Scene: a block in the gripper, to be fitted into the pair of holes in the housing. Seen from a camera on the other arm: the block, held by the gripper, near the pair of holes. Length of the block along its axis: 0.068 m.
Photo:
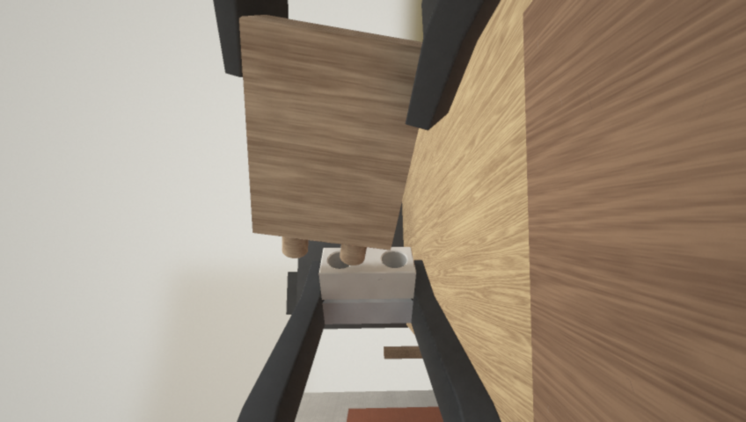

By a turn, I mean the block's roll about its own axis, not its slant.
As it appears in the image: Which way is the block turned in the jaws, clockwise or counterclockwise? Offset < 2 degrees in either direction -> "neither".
counterclockwise

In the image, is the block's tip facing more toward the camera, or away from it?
away

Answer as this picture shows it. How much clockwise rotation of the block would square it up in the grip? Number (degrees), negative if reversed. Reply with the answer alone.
24

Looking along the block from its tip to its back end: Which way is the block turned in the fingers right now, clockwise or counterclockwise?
clockwise

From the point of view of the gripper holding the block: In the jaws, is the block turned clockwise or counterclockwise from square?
counterclockwise
